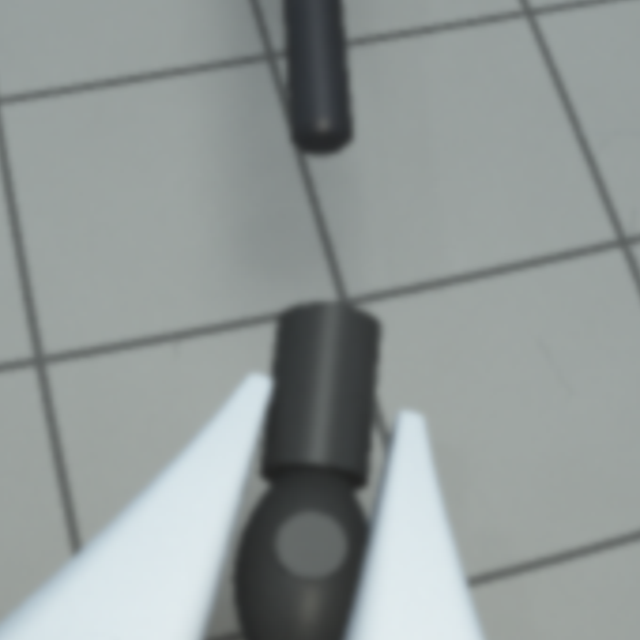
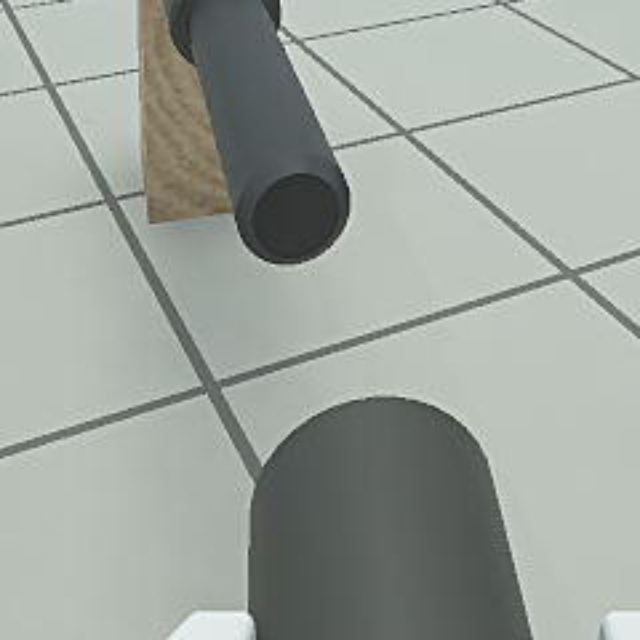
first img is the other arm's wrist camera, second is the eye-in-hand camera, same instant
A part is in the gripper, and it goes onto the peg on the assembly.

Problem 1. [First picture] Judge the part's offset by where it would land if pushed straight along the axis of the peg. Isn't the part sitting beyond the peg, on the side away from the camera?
Yes
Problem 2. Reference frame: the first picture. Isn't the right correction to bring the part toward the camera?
Yes
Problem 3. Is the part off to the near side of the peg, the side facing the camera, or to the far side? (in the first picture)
far
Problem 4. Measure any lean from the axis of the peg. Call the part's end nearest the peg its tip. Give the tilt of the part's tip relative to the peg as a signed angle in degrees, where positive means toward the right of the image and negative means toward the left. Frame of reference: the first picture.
+9°
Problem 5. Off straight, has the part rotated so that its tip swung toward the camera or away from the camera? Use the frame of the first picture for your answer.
Toward the camera
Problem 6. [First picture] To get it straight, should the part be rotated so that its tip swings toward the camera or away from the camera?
Away from the camera
